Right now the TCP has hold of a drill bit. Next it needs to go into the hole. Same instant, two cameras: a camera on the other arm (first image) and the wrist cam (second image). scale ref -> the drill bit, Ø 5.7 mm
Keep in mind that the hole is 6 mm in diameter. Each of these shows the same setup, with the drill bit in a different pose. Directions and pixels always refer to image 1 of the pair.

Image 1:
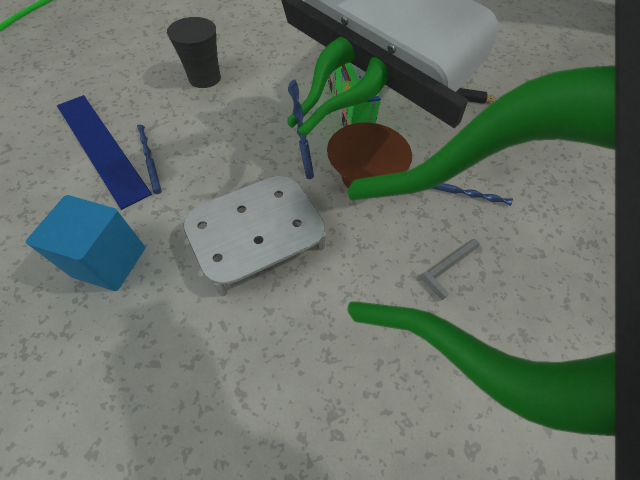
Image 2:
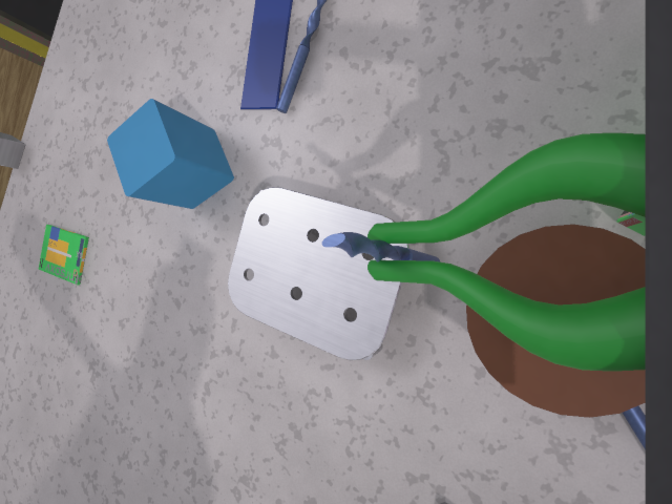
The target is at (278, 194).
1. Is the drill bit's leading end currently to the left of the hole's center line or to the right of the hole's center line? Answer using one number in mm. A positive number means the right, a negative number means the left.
22

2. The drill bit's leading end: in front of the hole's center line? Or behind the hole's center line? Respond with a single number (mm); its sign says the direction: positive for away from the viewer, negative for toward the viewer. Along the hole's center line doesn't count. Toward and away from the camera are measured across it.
14

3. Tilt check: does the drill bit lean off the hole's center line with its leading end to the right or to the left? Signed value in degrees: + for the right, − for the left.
8

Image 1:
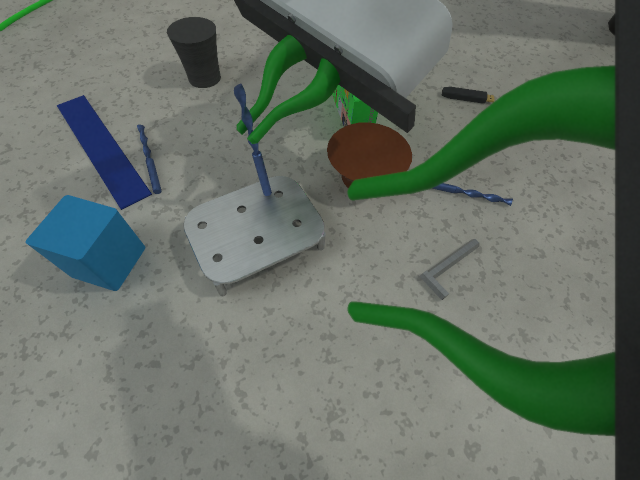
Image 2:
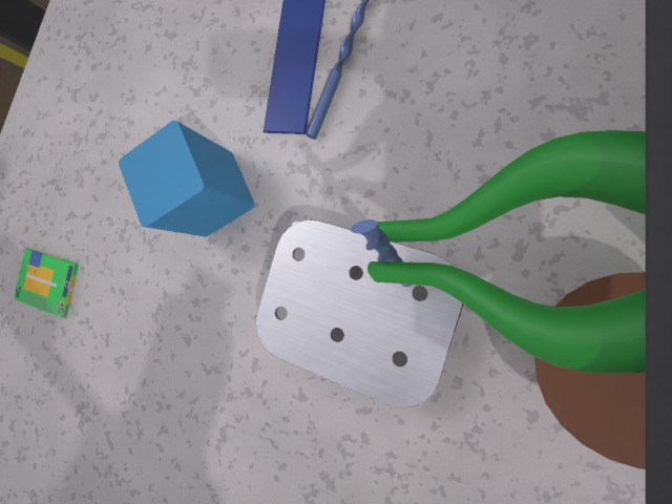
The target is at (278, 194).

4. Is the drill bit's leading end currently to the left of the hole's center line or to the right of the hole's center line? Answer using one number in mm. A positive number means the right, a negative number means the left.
-7

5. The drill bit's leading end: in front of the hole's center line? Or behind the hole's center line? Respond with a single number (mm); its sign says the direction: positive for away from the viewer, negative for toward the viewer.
1

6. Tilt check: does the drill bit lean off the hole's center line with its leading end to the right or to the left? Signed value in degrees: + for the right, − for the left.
5

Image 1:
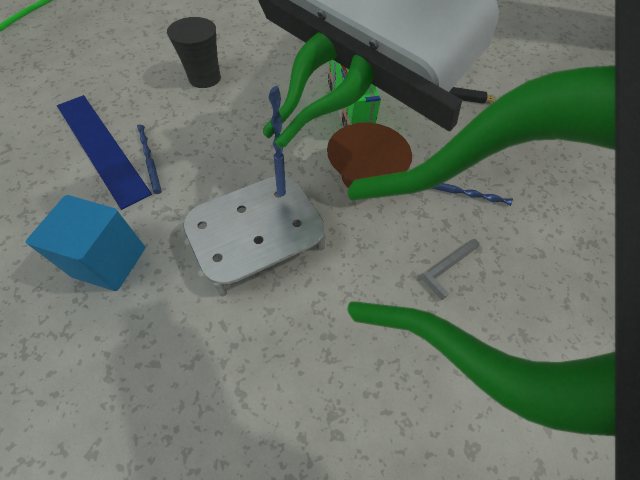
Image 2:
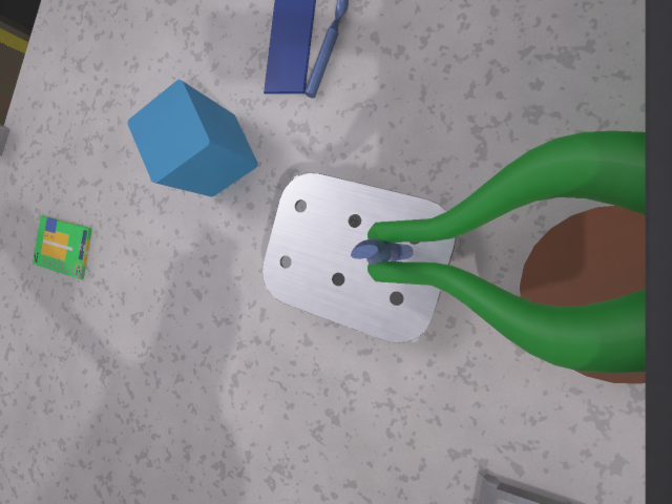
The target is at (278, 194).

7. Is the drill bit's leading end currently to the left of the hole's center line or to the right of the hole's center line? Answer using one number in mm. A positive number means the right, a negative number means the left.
2

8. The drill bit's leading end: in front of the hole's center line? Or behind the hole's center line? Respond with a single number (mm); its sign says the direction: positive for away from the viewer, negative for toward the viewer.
-6

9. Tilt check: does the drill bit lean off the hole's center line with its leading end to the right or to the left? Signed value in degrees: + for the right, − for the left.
-1

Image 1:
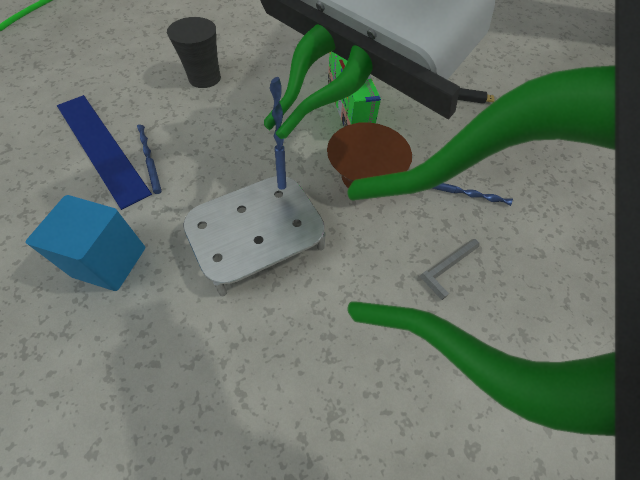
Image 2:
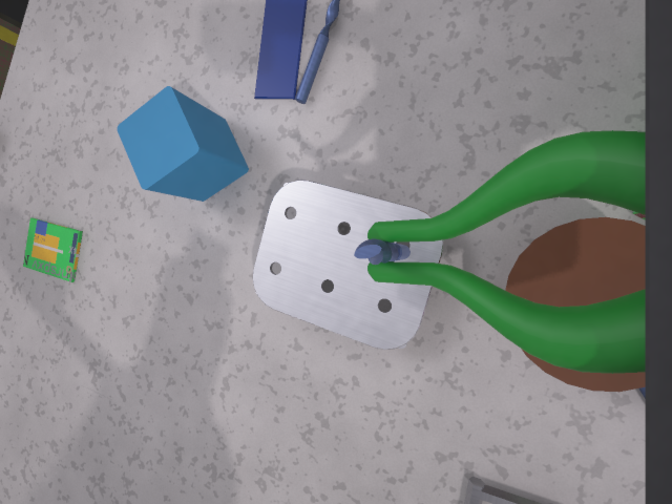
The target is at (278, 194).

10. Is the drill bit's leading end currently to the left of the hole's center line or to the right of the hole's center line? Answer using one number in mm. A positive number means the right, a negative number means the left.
3

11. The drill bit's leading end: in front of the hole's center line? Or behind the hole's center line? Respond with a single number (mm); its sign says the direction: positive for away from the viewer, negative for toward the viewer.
-1

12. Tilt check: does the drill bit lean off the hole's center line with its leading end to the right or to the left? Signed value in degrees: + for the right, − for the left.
-1
